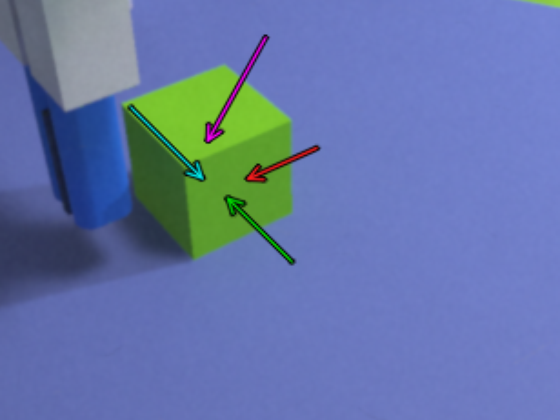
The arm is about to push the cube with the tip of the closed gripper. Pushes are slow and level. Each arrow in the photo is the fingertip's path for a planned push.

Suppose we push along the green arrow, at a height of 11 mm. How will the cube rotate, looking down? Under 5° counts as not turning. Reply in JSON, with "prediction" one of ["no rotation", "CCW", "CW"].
{"prediction": "no rotation"}
